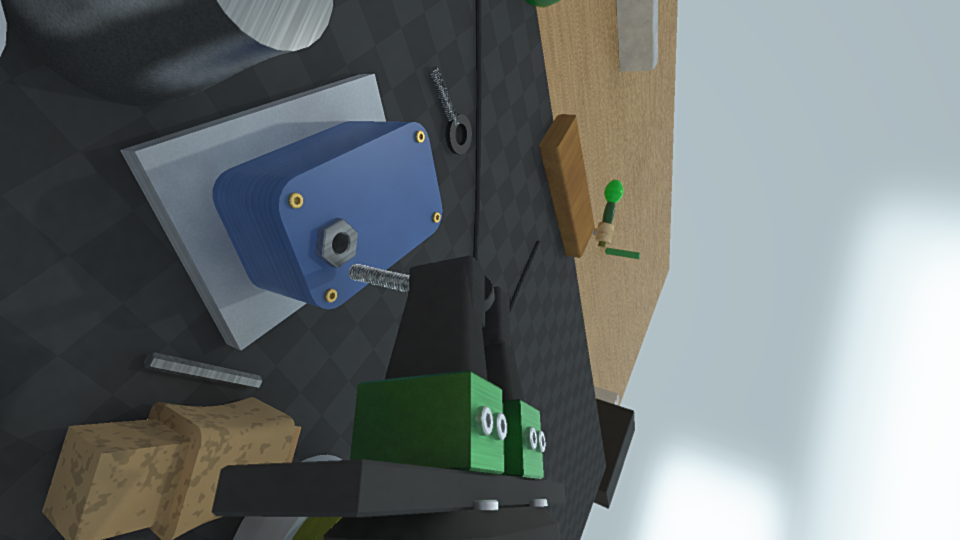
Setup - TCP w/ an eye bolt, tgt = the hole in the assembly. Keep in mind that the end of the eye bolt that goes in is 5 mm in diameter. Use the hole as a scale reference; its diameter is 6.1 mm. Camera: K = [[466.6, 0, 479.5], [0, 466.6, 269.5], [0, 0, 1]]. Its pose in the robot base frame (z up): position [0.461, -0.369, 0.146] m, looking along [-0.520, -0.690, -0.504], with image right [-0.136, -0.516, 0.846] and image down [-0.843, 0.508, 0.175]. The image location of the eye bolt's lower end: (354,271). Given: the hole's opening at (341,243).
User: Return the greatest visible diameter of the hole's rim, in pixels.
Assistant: 21 px
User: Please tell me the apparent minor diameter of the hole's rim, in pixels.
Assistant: 16 px
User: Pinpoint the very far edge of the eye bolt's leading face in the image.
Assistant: (359,272)
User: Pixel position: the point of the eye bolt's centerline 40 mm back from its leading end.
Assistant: (468,298)
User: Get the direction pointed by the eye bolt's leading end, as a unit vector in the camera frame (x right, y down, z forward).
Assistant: [-0.87, -0.17, 0.47]
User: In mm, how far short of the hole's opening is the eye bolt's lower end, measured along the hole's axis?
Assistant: 2.0 mm
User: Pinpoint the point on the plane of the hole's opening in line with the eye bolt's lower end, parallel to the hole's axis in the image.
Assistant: (349,270)
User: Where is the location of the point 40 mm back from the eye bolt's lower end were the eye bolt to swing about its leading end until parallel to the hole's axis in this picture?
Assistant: (465,299)
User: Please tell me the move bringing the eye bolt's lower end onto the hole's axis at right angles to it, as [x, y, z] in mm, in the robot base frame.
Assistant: [9.0, -0.3, 0.0]
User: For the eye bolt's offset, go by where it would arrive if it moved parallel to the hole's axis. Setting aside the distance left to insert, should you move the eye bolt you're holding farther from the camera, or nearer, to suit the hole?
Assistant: Nearer
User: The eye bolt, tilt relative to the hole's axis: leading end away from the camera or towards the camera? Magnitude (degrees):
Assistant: towards, 2°
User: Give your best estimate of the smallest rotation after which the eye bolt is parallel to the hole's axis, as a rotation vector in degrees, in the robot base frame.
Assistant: [-2, 1, 0]
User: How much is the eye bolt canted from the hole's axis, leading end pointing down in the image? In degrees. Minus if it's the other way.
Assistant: 1
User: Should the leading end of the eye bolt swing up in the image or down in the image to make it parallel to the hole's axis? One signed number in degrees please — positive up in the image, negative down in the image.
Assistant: 1
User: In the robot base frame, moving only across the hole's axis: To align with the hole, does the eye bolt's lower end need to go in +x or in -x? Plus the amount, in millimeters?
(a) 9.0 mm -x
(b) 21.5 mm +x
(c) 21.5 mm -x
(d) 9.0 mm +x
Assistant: d
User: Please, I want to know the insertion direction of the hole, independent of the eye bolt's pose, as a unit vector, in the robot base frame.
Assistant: [0.00, 0.00, -1.00]
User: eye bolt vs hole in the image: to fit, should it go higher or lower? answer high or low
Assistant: high
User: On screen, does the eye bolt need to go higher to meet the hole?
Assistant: Yes
